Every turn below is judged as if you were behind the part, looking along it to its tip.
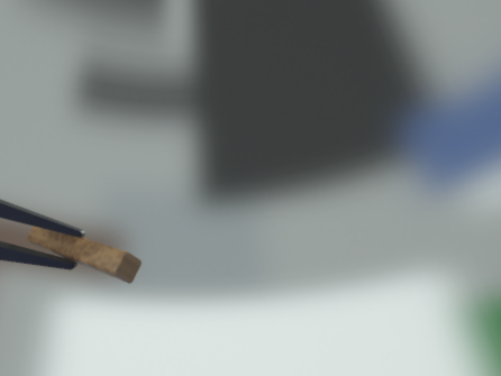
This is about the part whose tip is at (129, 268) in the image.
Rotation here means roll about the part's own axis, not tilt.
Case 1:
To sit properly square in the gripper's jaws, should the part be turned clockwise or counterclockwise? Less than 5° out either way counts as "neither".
clockwise

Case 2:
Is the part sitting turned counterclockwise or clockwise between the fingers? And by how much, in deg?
18° counterclockwise
